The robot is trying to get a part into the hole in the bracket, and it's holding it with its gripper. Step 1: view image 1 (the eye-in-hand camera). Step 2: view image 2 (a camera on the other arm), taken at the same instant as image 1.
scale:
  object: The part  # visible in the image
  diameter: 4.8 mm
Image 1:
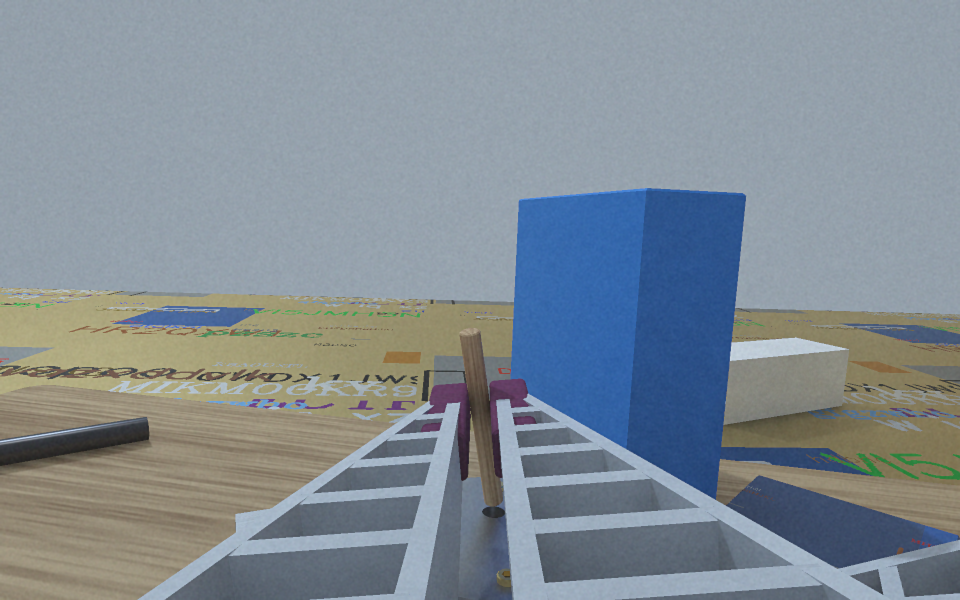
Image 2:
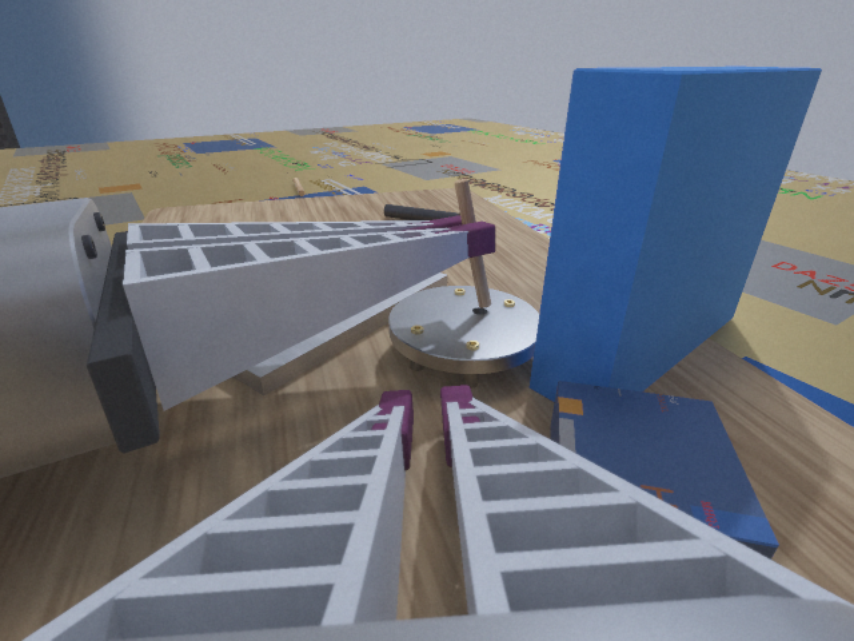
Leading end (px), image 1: (493, 501)
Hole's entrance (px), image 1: (493, 512)
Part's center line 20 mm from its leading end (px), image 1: (483, 431)
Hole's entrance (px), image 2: (479, 311)
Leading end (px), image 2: (485, 305)
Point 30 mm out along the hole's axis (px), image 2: (485, 232)
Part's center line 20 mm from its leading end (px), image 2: (475, 254)
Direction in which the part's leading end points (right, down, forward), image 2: [0.22, 0.88, 0.42]
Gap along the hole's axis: 1.7 mm
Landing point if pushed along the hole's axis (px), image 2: (484, 309)
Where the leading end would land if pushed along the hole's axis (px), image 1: (493, 507)
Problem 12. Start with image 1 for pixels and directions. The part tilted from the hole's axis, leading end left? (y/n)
No
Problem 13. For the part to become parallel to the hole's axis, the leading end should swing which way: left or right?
Left
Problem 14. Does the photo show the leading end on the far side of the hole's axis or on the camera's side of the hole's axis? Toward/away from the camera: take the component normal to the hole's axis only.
Far side
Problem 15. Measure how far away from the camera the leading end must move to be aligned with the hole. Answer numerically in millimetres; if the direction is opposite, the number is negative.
-2.3
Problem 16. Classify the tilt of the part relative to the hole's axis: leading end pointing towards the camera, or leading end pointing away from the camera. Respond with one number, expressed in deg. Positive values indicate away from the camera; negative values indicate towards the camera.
11
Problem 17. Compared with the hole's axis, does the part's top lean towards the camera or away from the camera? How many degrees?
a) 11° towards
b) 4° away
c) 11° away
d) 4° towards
a
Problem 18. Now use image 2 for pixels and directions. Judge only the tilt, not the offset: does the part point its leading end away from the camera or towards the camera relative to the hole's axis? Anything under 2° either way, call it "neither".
neither
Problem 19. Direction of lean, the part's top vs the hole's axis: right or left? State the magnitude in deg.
14° left
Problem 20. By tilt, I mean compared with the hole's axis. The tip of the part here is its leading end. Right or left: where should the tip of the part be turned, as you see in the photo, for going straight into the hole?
left
